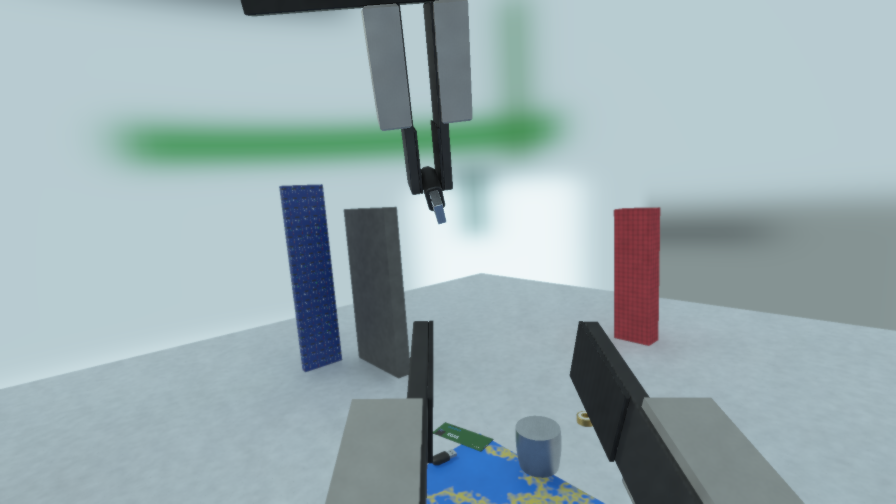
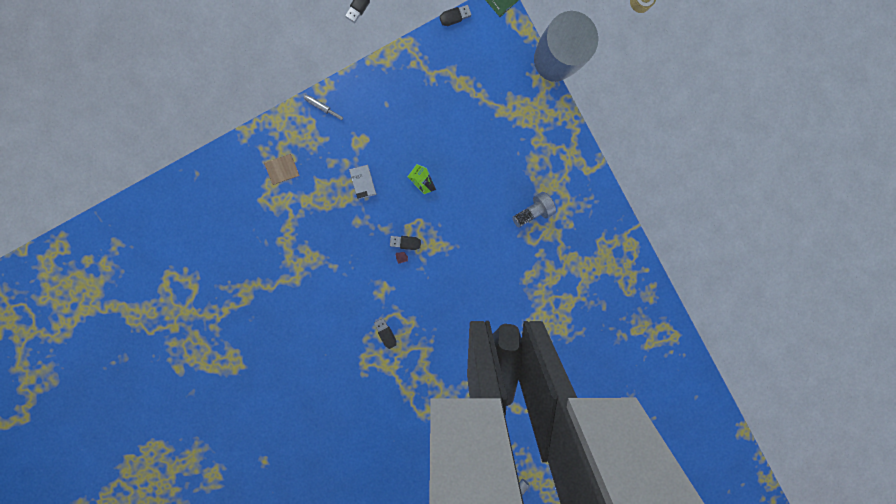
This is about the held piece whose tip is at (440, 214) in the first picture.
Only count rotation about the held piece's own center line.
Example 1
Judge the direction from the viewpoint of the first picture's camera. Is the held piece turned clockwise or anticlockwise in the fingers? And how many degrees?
anticlockwise, 9°
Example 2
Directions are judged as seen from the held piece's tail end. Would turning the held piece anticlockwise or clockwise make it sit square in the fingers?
anticlockwise
